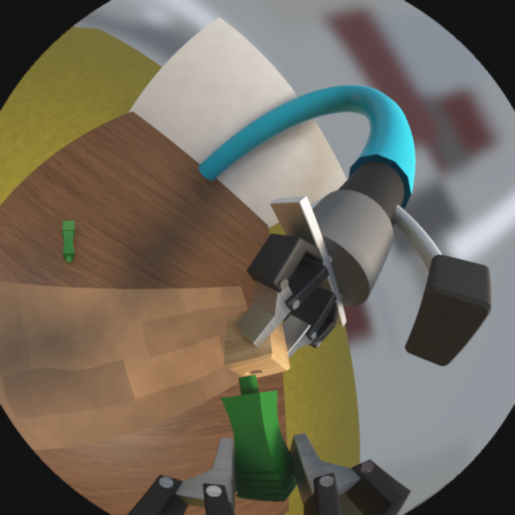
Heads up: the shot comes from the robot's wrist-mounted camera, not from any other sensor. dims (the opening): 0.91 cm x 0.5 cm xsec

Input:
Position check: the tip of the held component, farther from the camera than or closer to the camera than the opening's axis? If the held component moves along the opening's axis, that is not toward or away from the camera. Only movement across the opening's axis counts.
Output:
closer

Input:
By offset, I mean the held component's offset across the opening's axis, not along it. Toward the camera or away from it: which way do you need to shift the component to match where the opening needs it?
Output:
Away

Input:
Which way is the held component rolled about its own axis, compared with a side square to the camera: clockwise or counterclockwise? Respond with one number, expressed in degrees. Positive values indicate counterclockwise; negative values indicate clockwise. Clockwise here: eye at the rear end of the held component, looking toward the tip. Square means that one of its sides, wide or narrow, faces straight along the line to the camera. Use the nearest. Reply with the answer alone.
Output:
+29.3

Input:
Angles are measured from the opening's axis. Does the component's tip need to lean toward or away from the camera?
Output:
It needs to lean away from the camera.

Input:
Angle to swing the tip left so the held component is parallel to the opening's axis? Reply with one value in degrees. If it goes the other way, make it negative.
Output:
-7.1

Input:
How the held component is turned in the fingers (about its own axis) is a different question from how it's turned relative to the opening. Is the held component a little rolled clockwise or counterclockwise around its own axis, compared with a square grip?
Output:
counterclockwise
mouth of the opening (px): [253, 372]
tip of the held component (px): [247, 376]
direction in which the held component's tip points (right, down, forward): [-0.17, -0.71, 0.68]
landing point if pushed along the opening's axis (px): [246, 363]
